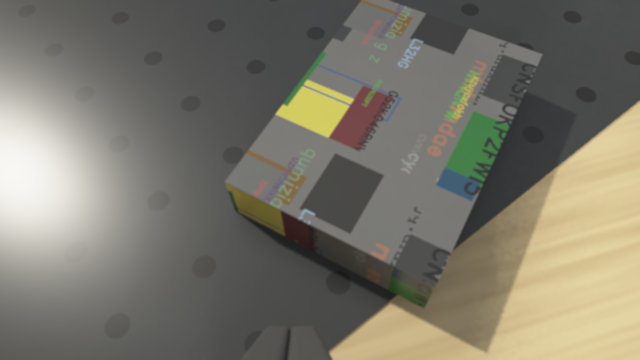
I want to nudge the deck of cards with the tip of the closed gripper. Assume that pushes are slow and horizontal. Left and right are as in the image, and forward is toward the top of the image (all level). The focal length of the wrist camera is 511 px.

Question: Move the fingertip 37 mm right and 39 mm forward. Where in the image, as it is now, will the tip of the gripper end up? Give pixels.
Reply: (417, 212)

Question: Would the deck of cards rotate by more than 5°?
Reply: Yes.

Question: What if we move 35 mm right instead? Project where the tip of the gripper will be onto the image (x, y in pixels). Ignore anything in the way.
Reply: (421, 342)
